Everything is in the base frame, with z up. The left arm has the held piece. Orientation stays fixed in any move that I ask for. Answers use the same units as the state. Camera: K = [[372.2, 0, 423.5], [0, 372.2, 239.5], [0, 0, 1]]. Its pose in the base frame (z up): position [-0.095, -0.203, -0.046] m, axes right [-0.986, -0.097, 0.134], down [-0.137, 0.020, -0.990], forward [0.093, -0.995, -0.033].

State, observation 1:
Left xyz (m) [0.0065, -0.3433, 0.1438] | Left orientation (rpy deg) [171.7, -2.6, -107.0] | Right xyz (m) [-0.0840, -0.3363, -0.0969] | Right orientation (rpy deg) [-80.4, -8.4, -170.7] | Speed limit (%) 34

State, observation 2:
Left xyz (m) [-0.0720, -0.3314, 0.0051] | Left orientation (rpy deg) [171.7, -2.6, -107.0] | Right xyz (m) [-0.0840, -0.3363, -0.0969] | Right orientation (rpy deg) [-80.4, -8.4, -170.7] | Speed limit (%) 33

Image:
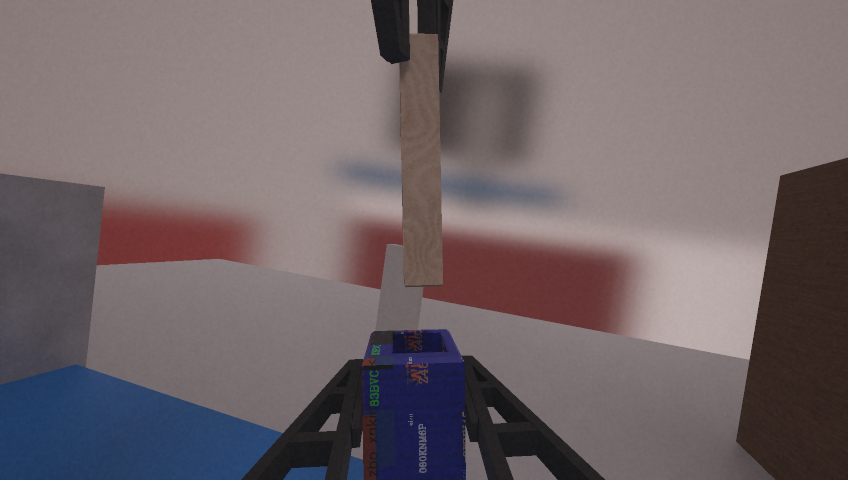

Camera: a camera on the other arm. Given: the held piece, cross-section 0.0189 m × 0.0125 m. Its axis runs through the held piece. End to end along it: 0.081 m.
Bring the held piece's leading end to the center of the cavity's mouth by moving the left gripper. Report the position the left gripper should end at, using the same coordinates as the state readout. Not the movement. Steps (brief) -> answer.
Now at [-0.0720, -0.3314, 0.0051]
Move by [-0.0015, 0.0016, -0.0197]
x: -0.0720 - 0.0015 = -0.0735
y: -0.3314 + 0.0016 = -0.3298
z: 0.0051 - 0.0197 = -0.0146
So: [-0.0735, -0.3298, -0.0146]
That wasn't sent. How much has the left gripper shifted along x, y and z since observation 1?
[-0.0785, 0.0119, -0.1387]
